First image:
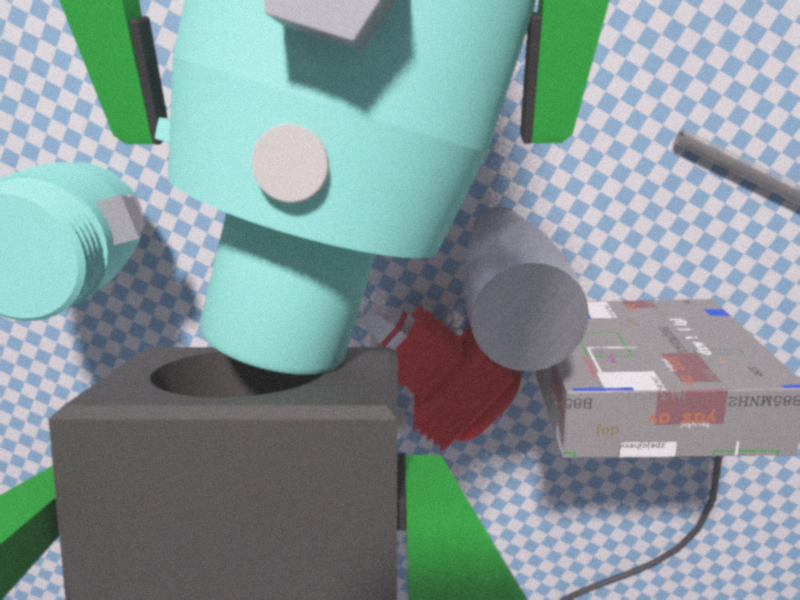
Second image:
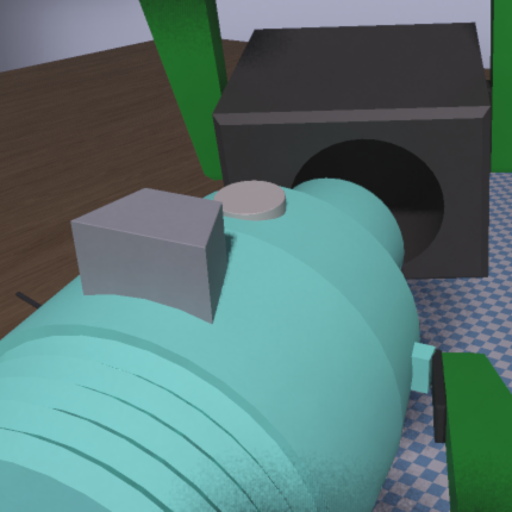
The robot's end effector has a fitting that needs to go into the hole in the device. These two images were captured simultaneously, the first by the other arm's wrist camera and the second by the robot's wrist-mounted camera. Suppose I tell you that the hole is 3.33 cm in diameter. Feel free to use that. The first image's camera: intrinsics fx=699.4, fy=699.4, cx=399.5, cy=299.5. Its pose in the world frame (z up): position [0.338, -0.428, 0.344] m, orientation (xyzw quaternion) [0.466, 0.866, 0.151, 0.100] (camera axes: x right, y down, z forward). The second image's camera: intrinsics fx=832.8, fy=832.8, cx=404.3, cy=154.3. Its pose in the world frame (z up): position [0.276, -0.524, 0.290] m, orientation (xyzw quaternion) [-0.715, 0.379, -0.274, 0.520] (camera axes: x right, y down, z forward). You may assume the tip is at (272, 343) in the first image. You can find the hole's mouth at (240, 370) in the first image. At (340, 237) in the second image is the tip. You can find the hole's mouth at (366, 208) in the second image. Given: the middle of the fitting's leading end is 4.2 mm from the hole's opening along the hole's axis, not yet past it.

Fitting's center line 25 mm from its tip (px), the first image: (304, 223)
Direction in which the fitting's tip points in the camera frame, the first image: [-0.29, 0.93, 0.24]
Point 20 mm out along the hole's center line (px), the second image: (361, 263)
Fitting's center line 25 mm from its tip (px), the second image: (291, 303)
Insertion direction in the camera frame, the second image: [0.01, -0.48, 0.88]
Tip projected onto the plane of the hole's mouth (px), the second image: (342, 226)
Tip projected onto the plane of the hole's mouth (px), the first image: (273, 364)

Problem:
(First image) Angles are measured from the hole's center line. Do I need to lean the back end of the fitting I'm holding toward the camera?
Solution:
No.

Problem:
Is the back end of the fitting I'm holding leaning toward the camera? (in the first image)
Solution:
Yes.

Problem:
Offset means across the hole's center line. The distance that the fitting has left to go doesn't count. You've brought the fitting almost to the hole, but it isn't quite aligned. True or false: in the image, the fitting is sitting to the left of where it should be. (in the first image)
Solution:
False

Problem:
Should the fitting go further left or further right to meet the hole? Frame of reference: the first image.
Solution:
left

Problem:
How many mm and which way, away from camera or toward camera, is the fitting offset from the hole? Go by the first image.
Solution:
3.3 mm away from the camera.

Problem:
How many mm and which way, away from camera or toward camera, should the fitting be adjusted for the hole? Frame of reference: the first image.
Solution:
3.3 mm toward the camera.

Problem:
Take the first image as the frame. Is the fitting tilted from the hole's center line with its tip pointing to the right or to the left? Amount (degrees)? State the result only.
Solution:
16° left

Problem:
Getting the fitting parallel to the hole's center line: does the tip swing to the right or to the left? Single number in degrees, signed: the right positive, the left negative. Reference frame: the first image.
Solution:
16
